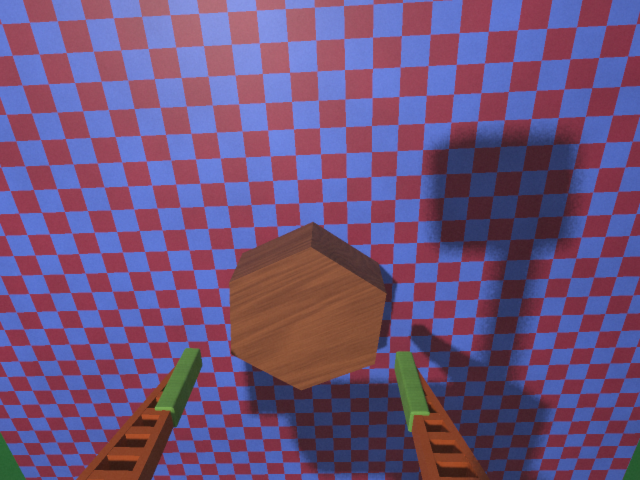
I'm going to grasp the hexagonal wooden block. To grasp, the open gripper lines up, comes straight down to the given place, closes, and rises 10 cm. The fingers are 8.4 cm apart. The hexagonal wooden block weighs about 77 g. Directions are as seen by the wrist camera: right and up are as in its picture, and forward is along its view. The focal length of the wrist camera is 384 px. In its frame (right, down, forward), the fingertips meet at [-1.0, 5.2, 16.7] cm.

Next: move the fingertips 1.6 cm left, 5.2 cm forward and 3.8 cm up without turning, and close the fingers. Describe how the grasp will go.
A finger hits the hexagonal wooden block on the way in.
